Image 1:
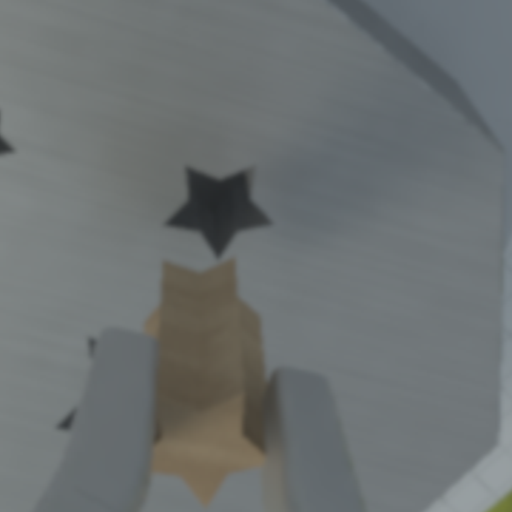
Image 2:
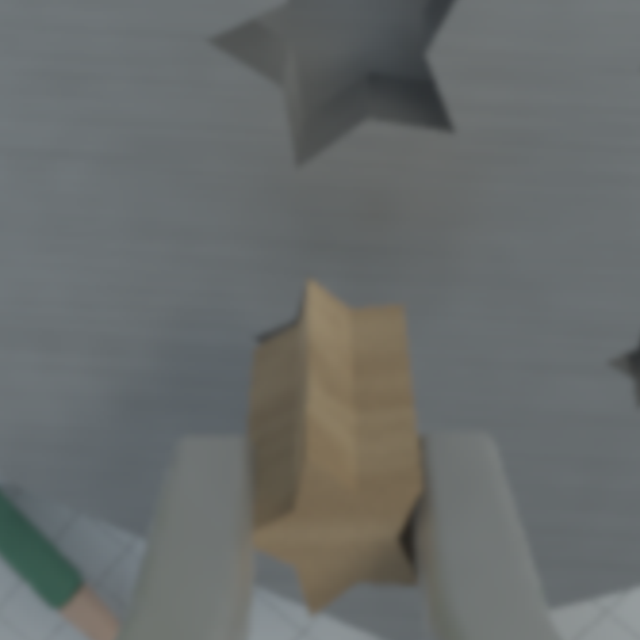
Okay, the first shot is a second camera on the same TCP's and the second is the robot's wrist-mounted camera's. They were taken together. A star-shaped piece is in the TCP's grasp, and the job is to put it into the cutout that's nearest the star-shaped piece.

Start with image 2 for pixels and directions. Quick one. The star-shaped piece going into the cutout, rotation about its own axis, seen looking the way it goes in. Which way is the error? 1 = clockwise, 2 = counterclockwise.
2
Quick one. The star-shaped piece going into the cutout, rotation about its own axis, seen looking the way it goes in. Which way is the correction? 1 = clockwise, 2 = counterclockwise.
1
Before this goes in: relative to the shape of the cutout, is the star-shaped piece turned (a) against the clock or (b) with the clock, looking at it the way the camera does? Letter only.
a
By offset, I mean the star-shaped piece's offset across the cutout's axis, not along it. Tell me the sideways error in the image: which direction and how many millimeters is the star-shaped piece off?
Right, 0.8 mm
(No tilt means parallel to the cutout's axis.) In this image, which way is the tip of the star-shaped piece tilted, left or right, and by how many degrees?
Left, 3 degrees
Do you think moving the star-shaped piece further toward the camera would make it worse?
Yes
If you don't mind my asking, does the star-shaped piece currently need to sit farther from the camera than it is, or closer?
farther
